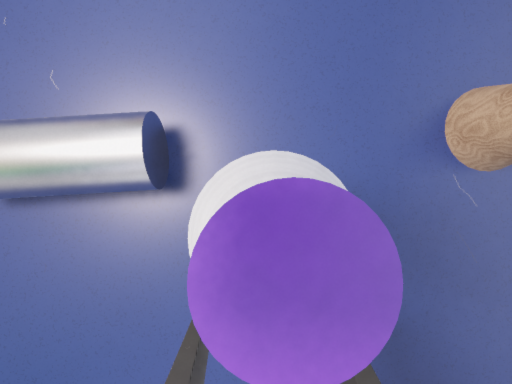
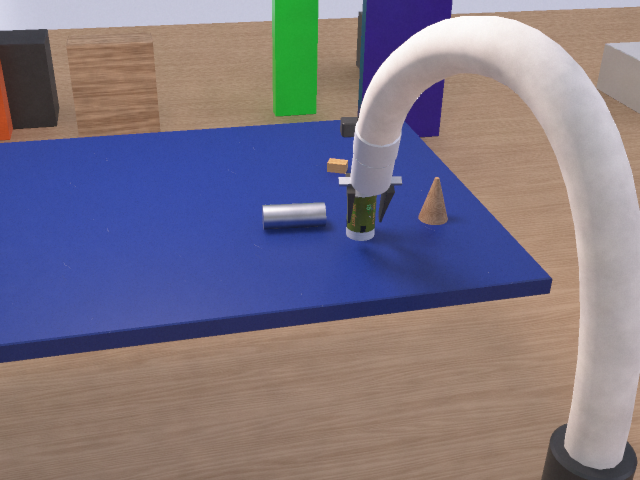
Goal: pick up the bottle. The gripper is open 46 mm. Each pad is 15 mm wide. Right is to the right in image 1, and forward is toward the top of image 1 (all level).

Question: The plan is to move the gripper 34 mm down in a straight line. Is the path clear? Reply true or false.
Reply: true
